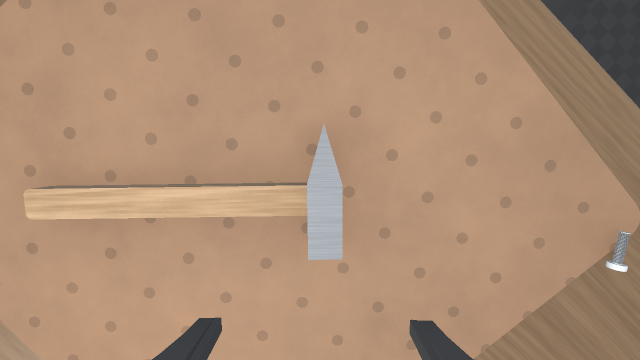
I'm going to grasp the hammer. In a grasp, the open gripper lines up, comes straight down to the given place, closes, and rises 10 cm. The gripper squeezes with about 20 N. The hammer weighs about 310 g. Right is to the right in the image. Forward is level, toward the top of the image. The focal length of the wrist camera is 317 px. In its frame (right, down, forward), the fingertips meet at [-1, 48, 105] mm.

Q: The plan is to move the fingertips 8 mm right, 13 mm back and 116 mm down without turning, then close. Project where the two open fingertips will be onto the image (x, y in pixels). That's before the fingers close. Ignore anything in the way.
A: [284, 249] and [373, 250]

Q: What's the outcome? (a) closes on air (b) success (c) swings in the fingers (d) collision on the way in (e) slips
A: b

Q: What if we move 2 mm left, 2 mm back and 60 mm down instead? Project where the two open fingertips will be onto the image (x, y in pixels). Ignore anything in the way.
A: [252, 263] and [372, 265]

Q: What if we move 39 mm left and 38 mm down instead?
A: [162, 276] and [299, 278]

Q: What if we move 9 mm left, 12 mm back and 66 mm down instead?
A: [243, 277] and [357, 279]

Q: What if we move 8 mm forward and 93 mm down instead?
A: [266, 228] and [367, 229]

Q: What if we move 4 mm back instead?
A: [222, 335] and [408, 337]

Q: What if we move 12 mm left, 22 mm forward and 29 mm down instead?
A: [211, 235] and [361, 237]

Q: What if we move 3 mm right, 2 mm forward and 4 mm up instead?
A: [228, 326] and [423, 328]
